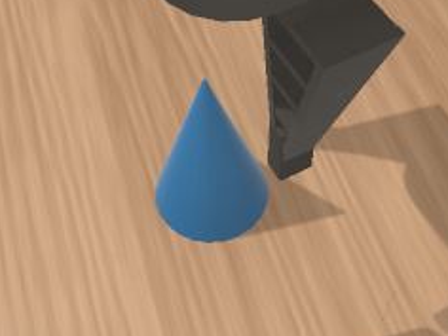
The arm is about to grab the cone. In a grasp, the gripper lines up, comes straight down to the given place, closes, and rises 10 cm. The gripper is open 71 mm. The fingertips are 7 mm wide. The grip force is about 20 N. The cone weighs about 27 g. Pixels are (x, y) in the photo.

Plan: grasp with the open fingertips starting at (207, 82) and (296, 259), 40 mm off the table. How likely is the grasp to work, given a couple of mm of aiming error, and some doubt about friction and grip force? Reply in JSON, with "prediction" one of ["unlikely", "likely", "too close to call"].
{"prediction": "too close to call"}
